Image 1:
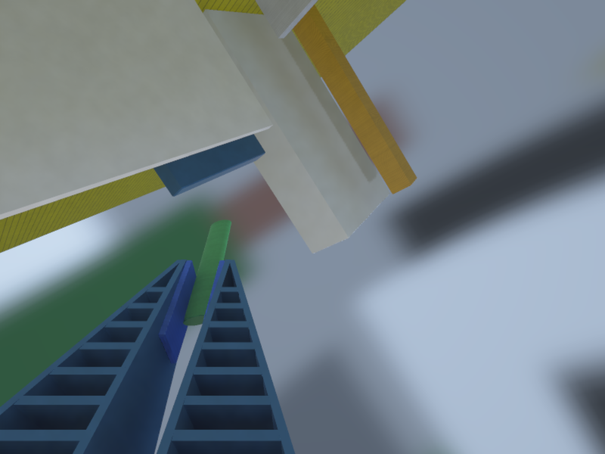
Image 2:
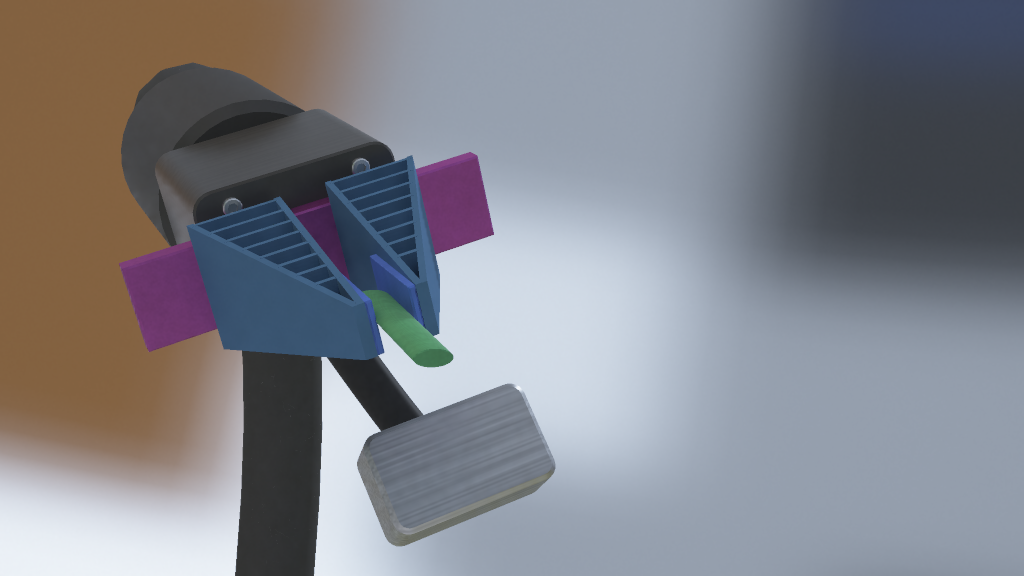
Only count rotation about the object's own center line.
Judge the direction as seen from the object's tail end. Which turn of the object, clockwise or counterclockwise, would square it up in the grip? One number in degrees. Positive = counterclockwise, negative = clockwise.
-18

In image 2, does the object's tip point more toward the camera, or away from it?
toward

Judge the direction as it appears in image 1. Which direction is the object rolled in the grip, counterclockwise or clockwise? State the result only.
counterclockwise

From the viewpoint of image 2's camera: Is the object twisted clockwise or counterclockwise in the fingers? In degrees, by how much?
18° clockwise
